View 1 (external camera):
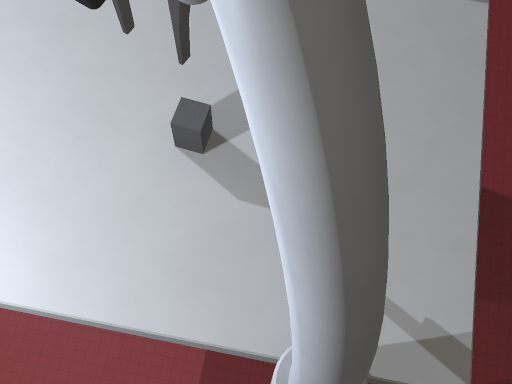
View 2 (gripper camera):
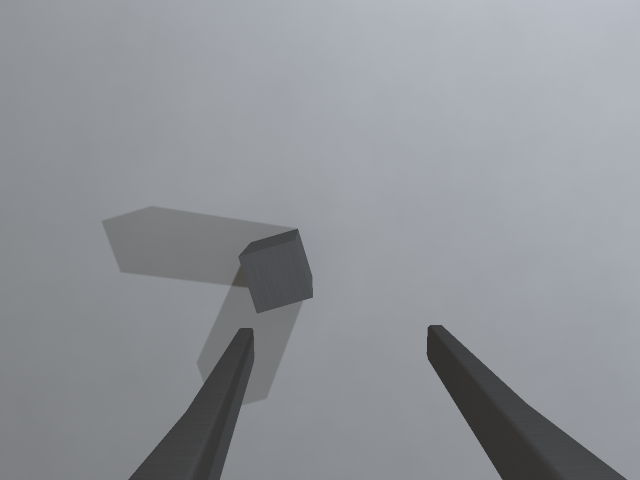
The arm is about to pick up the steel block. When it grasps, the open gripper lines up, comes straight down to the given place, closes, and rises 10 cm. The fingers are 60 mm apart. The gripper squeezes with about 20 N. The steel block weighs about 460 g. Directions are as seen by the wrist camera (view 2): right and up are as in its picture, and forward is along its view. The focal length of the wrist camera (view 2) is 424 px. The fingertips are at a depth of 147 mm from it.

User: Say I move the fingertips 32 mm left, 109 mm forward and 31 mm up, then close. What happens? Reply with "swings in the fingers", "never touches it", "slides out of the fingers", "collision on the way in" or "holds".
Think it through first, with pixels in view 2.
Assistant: Open fingertips: (229, 248) and (329, 247)
Their height above the table: 33 mm
Way in: clear.
The fingers overlap it by 18 mm from their tips.
Width at the pads: 35 mm
Once gripped, the pads press on it about 5° from head-on.
Weight: about 460 g
Center of mass: (279, 267), 14 mm horizontally from the middle of where it's gripped
The pads can hold that.
Answer: holds
